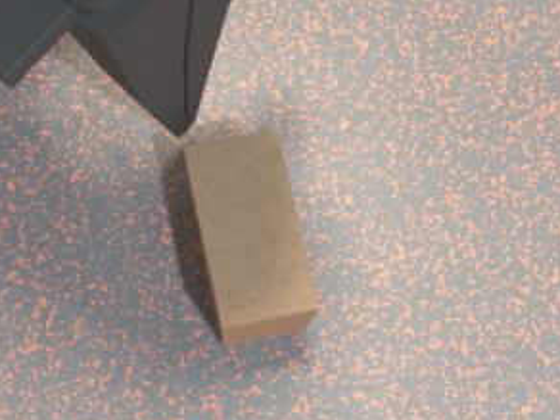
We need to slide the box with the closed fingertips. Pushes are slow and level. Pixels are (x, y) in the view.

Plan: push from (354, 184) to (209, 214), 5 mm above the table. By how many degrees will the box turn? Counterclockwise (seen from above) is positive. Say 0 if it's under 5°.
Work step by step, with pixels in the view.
In the view, it goes mostly left.
The center of mass is at (248, 245). Projected to the push's height, it's at (246, 258).
The push's line passes above the center of mass.
Pushing left, above the center of mass, turns it counterclockwise.
Answer: 56
